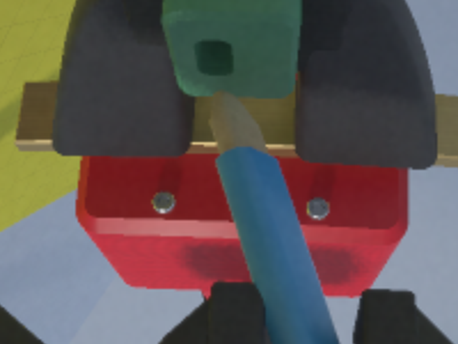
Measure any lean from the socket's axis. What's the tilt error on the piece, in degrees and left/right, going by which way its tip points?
19° left

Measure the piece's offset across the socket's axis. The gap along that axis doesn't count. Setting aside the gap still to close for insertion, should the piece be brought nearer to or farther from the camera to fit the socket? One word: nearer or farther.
nearer

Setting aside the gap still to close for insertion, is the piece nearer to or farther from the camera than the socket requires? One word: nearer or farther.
farther

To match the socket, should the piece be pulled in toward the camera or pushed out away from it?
Pulled in

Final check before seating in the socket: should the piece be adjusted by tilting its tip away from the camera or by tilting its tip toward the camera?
It should be adjusted by tilting its tip 8° toward the camera.

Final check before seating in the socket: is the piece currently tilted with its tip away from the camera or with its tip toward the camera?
It is tilted with its tip 8° away from the camera.

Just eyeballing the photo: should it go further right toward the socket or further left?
It should go further left.

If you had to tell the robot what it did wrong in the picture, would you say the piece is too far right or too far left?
I'd say it's too far right.

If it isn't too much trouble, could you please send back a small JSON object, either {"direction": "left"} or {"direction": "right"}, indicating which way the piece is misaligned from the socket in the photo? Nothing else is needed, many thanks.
{"direction": "right"}

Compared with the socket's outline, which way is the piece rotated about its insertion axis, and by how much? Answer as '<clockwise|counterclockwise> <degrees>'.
counterclockwise 30

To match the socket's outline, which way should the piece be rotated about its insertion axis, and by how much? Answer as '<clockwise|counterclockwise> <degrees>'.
clockwise 30
